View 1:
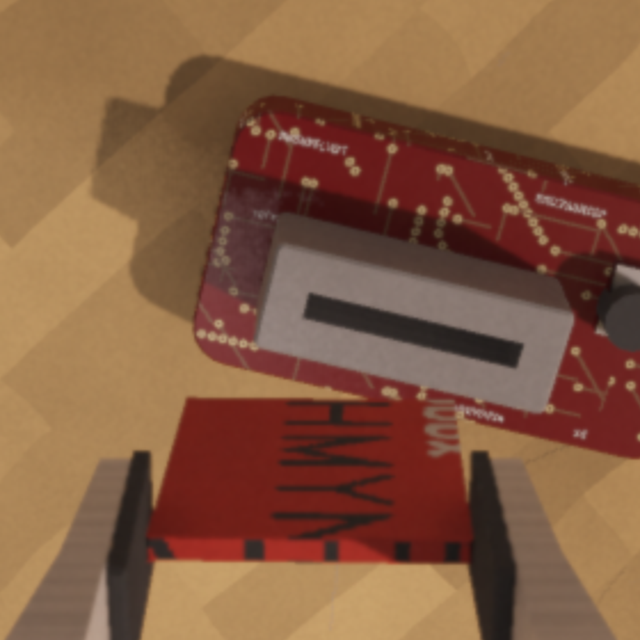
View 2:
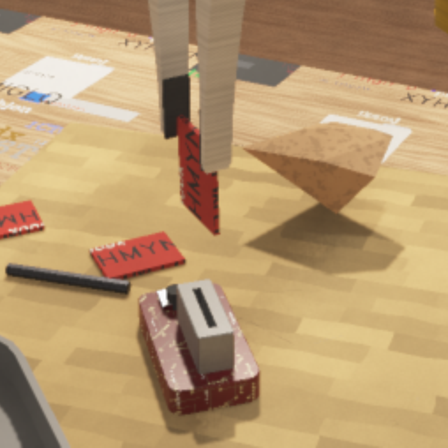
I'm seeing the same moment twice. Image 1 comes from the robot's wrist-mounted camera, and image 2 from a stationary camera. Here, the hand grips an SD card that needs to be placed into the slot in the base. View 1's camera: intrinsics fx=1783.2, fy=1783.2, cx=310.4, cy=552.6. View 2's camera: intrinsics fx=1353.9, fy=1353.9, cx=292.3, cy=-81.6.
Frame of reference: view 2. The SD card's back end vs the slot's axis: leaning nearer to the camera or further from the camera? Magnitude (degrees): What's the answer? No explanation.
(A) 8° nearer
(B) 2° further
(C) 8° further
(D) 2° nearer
D
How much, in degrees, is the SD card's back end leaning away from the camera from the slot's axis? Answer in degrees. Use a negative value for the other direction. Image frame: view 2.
-2
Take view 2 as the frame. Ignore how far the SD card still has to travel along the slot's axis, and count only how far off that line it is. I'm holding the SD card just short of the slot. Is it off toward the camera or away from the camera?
It's off toward the camera.
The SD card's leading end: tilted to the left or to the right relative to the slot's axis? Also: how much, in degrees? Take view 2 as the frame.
right, 1°
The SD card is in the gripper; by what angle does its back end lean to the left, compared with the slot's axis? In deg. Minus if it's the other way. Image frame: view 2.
1
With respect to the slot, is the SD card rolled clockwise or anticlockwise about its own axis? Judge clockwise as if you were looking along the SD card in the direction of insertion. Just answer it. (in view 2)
anticlockwise
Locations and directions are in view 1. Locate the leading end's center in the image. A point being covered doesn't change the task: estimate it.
[319, 408]
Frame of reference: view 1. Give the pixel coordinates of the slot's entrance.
[413, 331]
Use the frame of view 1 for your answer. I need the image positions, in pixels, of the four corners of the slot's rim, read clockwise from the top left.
[308, 292], [524, 343], [516, 369], [302, 318]
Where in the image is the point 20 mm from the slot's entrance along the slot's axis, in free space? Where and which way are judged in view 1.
[424, 392]
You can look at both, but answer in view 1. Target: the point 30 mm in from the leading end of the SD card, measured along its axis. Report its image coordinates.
[309, 540]
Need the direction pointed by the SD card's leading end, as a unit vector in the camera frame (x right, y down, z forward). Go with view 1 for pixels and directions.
[0.03, -0.40, 0.92]
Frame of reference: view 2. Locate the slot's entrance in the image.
[204, 307]
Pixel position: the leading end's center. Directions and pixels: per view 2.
[199, 218]
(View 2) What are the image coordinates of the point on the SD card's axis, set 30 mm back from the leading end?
[196, 136]
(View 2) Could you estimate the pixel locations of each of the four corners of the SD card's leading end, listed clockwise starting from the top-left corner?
[180, 202], [186, 201], [220, 234], [214, 236]
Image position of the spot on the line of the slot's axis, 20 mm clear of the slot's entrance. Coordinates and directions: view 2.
[203, 255]
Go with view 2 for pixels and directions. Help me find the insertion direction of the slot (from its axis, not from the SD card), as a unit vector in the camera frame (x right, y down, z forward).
[0.00, 0.96, 0.29]
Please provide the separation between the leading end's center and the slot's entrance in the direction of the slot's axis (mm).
40.9 mm
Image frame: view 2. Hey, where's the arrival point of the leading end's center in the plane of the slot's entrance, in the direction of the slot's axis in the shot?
[202, 328]
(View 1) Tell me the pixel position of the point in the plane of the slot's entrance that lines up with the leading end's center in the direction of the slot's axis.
[317, 277]
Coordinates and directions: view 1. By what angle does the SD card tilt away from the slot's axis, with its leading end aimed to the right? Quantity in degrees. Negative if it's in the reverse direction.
2
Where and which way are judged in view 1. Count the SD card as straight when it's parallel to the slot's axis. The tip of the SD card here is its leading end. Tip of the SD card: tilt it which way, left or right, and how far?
2° to the left
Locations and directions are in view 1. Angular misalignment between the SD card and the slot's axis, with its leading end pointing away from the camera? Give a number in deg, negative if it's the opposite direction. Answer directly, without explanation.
2
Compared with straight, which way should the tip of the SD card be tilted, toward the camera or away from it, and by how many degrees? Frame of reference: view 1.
Toward the camera, 2°
